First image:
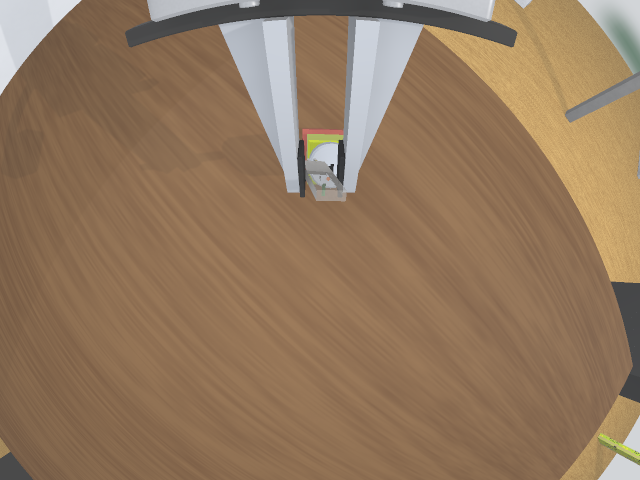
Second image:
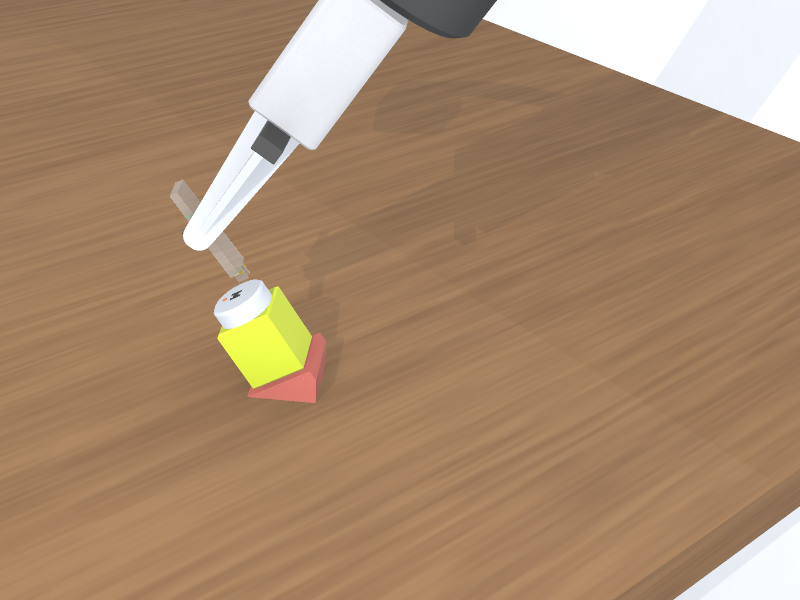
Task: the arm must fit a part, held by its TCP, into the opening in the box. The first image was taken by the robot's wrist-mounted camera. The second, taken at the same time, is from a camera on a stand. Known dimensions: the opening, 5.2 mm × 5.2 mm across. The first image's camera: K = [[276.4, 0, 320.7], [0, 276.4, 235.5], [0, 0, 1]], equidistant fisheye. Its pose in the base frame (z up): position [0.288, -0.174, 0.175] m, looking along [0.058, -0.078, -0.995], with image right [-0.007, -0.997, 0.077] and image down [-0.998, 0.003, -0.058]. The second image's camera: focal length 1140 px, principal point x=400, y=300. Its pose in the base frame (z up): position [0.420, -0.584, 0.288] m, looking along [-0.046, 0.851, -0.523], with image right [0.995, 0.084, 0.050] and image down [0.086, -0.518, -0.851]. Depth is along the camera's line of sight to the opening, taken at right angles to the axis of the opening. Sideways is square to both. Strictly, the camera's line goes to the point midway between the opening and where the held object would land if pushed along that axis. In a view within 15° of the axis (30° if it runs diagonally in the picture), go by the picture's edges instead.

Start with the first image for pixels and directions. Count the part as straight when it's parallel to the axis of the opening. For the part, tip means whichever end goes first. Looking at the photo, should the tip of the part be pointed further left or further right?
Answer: It should be pointed further right.
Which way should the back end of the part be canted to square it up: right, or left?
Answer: It should be canted left.
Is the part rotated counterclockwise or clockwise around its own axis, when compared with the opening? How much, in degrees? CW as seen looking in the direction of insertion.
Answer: clockwise, 2°
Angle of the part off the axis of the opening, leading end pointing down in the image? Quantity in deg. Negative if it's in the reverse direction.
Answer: 0
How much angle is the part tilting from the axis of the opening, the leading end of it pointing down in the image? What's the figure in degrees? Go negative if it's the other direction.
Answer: 0
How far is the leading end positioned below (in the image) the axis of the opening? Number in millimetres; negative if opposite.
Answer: -3.7
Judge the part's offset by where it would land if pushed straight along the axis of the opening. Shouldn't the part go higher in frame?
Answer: No
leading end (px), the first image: x=311, y=162
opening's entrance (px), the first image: x=328, y=168
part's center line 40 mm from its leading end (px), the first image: x=326, y=187
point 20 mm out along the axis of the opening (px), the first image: x=332, y=179
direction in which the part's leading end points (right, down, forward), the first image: [-0.17, -0.47, 0.87]
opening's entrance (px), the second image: x=235, y=295
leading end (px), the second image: x=244, y=277
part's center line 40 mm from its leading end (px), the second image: x=189, y=205
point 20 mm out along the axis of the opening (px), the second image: x=209, y=256
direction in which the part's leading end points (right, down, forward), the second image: [0.48, 0.71, 0.51]
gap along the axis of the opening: 1.9 mm
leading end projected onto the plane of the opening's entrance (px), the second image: x=247, y=280
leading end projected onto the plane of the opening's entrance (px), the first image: x=310, y=162
